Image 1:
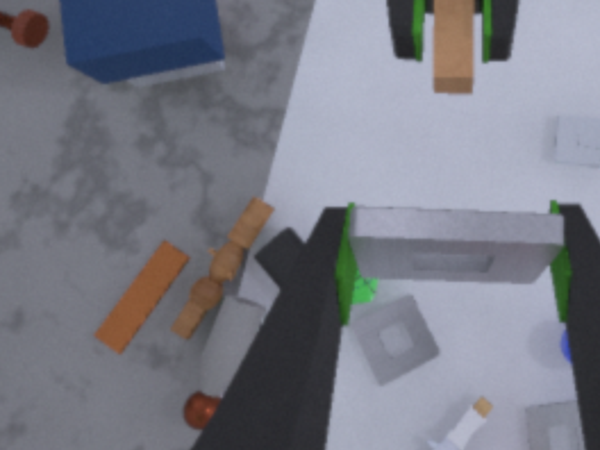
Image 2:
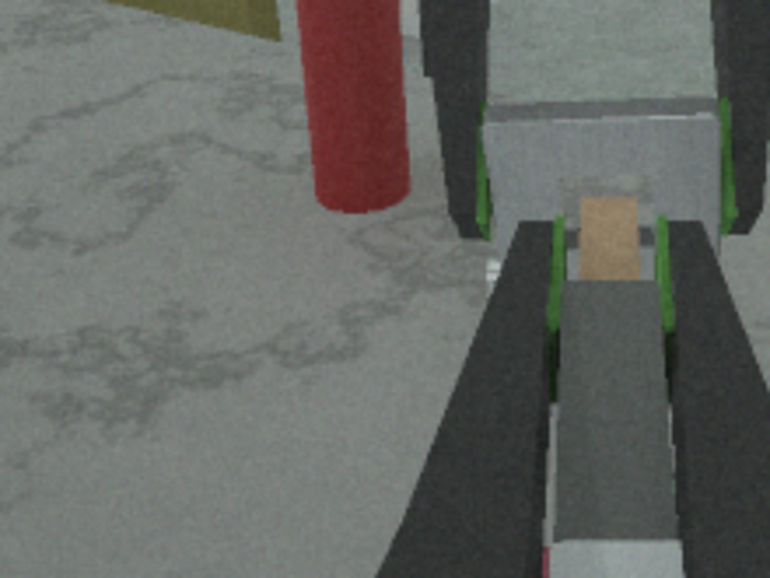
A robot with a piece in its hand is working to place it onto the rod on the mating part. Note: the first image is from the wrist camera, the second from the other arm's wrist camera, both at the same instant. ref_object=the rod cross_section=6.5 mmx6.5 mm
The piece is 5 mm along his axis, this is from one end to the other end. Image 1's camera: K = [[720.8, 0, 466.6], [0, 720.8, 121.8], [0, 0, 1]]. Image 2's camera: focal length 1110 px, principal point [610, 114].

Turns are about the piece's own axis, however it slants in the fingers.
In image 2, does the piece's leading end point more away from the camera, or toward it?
Toward
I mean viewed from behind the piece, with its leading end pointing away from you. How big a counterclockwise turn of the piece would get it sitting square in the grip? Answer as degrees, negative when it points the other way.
3
